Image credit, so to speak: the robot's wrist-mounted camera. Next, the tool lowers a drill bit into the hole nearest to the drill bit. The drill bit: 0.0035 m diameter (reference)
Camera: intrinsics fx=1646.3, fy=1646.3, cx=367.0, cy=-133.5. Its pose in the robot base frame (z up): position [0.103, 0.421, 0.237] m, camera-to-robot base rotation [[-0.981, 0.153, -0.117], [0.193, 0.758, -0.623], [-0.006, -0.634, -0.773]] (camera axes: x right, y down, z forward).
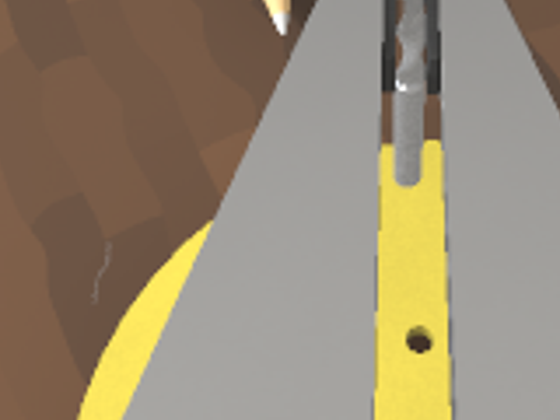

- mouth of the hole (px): (419, 339)
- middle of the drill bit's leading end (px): (407, 176)
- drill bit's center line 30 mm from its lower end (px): (410, 41)
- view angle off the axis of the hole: 23°
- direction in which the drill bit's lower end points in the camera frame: [0.01, 0.63, 0.77]
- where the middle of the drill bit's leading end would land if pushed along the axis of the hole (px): (403, 322)

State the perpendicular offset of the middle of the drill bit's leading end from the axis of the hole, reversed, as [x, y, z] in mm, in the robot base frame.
[-1.7, 2.9, 0.0]

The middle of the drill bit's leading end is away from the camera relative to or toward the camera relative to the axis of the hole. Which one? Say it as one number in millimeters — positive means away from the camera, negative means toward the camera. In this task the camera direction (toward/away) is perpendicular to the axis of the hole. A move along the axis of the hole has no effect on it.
2

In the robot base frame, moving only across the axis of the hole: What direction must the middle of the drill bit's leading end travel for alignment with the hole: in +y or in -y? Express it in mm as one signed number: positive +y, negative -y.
3

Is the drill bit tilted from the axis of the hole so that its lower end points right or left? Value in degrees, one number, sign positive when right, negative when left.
0

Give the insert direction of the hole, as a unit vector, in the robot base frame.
[0.00, 0.00, -1.00]
